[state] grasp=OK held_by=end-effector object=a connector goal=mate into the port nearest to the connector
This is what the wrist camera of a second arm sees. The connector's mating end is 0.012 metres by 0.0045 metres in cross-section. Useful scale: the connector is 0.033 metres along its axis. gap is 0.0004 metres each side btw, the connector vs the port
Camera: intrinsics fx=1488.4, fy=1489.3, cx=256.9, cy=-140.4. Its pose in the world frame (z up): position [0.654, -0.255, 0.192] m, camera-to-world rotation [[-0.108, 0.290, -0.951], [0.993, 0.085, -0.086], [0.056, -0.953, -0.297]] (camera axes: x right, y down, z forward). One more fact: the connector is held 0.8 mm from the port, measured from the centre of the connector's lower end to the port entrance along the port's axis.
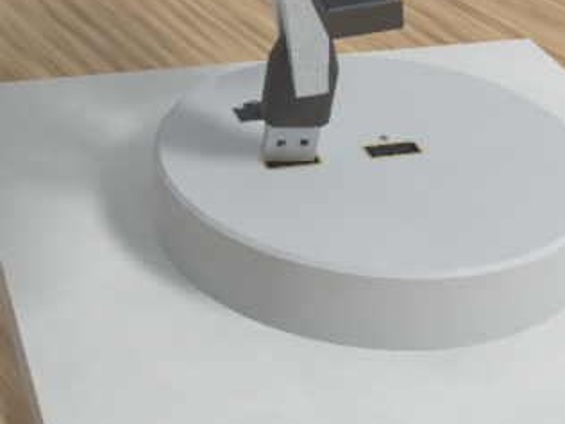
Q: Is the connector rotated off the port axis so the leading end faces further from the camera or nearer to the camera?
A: Further
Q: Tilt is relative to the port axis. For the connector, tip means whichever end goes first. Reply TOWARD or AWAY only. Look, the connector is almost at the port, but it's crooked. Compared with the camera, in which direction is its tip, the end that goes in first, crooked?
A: AWAY
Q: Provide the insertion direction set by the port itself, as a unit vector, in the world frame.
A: [0.00, 0.00, -1.00]
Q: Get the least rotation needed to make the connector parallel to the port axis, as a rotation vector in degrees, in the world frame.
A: [5, -13, 0]
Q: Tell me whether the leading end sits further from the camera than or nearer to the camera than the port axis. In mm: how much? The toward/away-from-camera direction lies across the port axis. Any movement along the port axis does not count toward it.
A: 1.0 mm further
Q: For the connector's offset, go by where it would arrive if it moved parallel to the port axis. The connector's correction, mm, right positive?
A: 0.9 mm
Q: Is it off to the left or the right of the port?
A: left
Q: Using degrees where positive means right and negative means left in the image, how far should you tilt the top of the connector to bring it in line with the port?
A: -4°
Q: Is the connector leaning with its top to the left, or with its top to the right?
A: Top to the right
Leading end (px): (287, 154)
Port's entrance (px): (291, 160)
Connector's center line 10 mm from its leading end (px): (293, 121)
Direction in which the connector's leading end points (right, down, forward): [-0.12, 0.85, 0.51]
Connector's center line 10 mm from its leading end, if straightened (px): (290, 115)
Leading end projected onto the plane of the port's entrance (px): (287, 157)
